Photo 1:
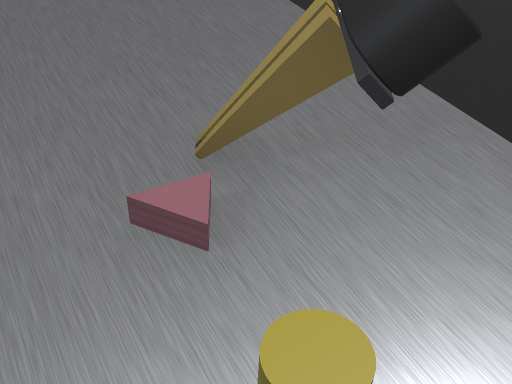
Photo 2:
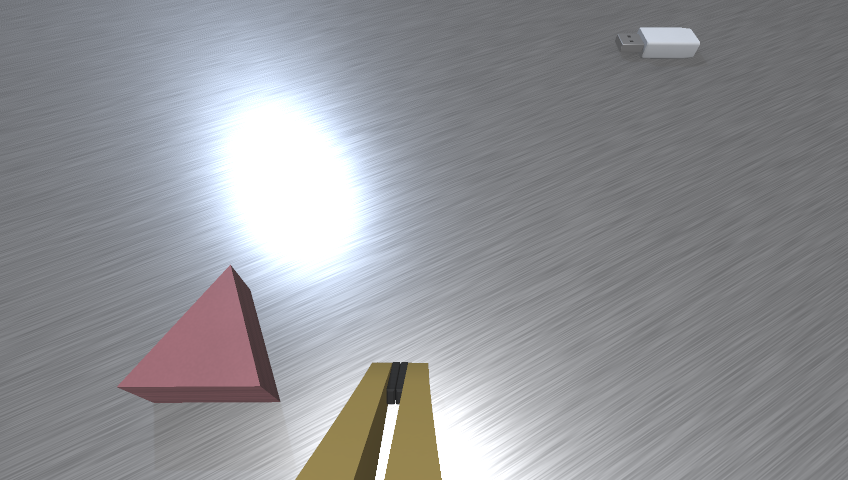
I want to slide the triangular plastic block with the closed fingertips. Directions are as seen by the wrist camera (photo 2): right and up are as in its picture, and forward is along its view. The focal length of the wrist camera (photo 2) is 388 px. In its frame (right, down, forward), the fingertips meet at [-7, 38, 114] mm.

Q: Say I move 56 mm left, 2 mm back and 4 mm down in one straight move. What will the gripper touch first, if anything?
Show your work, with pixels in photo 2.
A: Path of the gripper's tip: [400, 368] to [207, 383]
Height above the table: 5 mm to 5 mm
After 28 mm, a finger hits the triangular plastic block at [257, 386].
Answer: The triangular plastic block
